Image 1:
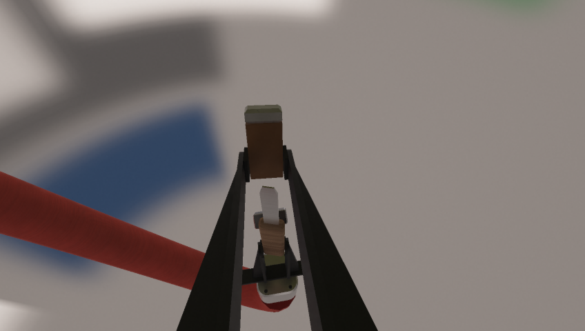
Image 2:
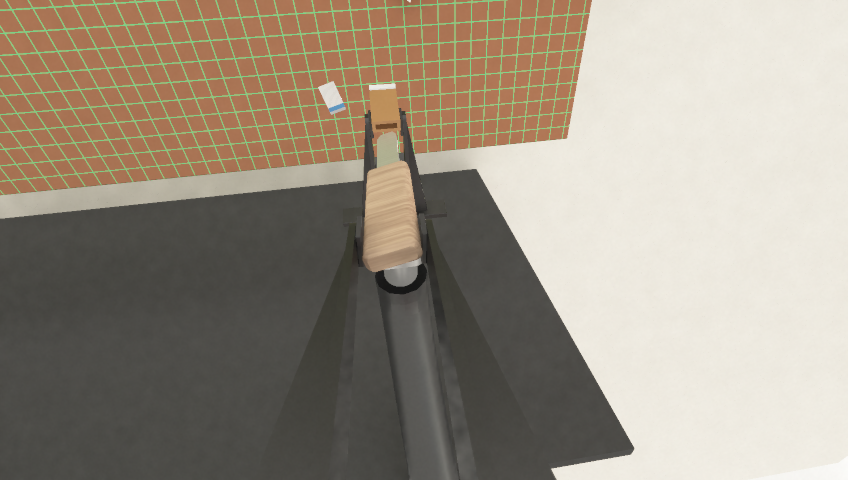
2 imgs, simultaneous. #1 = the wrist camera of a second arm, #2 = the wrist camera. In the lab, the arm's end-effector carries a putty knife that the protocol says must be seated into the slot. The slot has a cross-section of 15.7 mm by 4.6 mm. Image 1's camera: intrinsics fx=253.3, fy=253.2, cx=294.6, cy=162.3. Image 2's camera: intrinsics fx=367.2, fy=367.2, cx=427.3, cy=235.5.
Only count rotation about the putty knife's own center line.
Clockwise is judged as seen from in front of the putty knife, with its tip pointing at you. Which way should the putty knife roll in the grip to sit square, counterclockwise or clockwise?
counterclockwise

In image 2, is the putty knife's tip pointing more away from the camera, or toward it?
away

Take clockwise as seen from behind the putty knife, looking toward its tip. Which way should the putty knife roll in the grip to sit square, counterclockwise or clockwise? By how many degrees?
17° clockwise

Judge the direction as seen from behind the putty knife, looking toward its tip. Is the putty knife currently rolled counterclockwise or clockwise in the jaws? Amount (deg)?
17° counterclockwise
